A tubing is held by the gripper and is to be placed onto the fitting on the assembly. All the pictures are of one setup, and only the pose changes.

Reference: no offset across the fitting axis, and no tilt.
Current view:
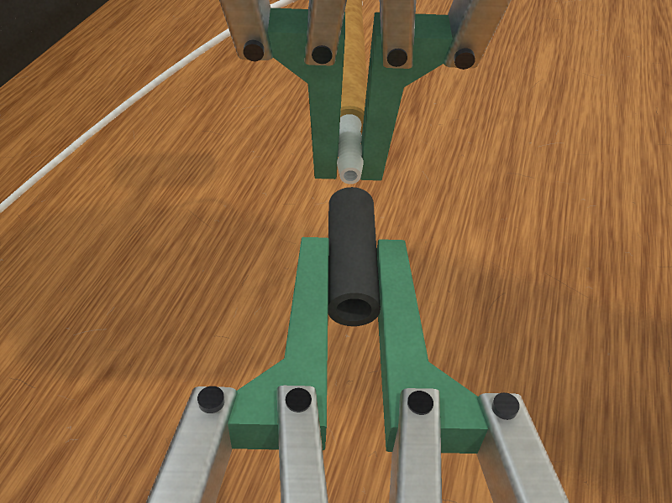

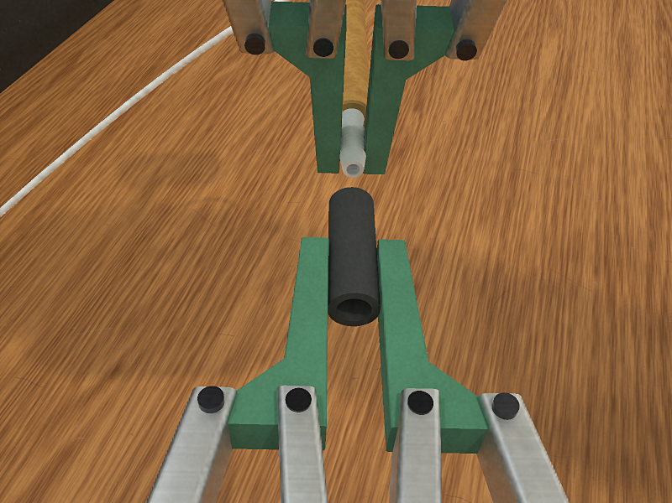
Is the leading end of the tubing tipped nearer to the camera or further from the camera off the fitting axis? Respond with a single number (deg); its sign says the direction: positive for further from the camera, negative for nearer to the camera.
0
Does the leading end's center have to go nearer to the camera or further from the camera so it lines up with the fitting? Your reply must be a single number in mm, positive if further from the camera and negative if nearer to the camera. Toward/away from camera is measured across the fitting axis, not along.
-1.2
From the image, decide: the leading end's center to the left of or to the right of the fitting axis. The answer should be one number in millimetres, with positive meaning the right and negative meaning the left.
-0.8
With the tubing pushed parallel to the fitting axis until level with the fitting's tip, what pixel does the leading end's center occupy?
x=350, y=173
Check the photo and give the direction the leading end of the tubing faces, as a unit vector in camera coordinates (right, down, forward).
[0.00, -0.71, 0.70]

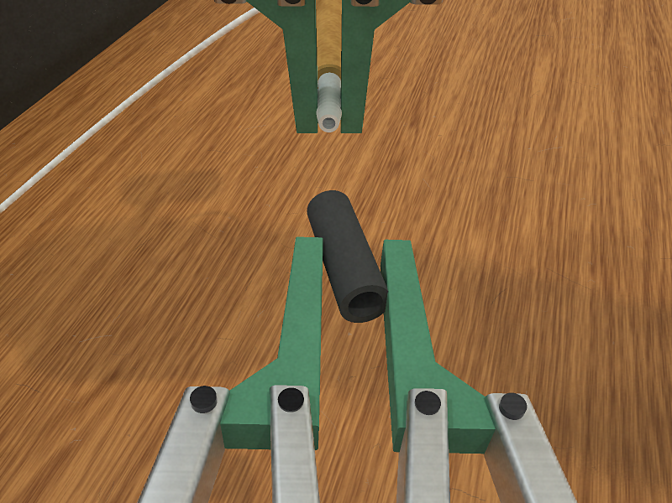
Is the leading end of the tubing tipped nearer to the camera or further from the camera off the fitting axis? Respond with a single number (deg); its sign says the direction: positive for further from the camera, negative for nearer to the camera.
0
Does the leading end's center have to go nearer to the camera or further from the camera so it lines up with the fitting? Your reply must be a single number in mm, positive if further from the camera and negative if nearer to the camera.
-9.1
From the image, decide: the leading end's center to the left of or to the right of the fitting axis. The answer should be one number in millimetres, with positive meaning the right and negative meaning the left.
+0.2
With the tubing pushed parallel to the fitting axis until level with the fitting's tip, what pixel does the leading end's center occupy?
x=329, y=152
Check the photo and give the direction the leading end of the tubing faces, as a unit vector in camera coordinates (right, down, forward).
[-0.24, -0.65, 0.72]

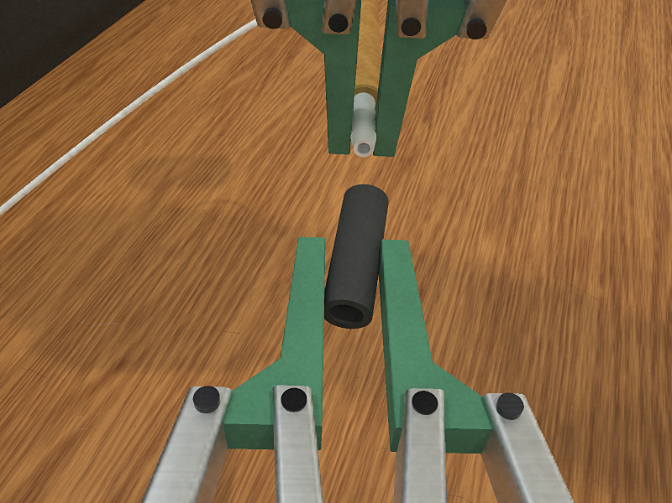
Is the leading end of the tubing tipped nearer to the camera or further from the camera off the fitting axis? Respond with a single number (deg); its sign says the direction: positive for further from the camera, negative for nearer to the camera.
-8
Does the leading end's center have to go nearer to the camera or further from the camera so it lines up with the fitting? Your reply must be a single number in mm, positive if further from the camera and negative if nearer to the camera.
-1.7
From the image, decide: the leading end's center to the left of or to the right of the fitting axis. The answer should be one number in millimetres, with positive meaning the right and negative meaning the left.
+0.5
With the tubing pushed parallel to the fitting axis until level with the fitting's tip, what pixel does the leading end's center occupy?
x=365, y=153
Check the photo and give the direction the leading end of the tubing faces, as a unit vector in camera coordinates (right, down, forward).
[0.15, -0.77, 0.61]

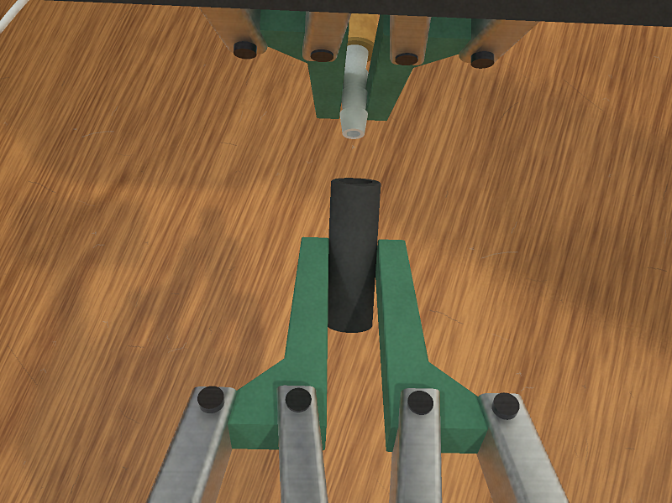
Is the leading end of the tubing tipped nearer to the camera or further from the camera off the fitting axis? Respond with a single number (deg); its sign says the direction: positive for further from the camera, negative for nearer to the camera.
-31
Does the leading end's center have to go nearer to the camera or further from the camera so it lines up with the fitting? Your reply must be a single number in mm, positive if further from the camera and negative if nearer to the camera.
+11.7
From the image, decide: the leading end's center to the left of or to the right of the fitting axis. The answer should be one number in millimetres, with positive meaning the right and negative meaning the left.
+0.8
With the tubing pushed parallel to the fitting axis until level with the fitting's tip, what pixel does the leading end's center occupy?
x=357, y=110
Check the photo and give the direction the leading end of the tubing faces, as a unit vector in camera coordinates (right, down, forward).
[0.04, -0.97, -0.25]

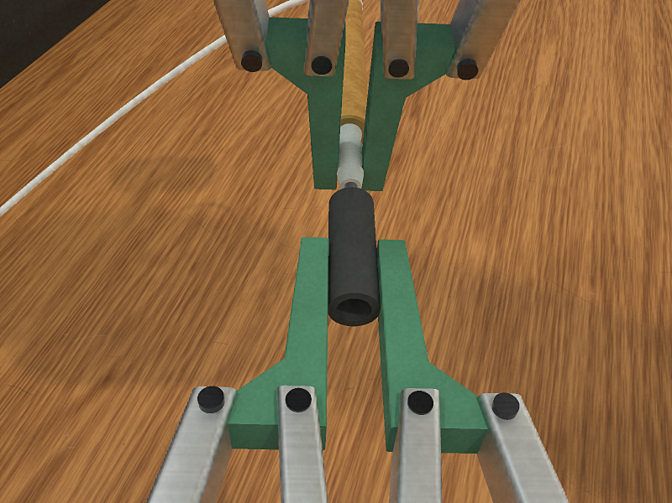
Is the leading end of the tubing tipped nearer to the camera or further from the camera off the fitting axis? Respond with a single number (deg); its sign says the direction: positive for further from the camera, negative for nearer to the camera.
0
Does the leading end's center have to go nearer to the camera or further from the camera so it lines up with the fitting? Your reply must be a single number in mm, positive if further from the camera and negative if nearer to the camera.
+0.1
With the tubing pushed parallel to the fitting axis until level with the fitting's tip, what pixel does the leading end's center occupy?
x=350, y=186
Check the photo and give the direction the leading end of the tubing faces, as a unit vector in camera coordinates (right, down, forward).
[0.00, -0.71, 0.70]

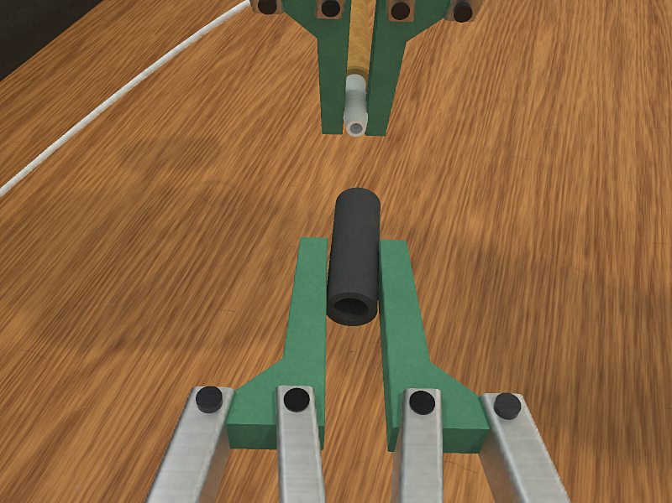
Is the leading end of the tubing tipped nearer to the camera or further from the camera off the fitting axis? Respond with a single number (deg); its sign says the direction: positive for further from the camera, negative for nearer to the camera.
+1
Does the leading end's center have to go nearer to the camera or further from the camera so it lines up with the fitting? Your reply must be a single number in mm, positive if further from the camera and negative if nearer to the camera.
-2.5
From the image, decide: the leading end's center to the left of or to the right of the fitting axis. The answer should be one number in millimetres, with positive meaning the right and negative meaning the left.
-0.3
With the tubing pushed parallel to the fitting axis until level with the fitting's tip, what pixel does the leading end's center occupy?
x=355, y=136
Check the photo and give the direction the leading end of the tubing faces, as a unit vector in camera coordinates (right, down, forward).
[0.07, -0.71, 0.70]
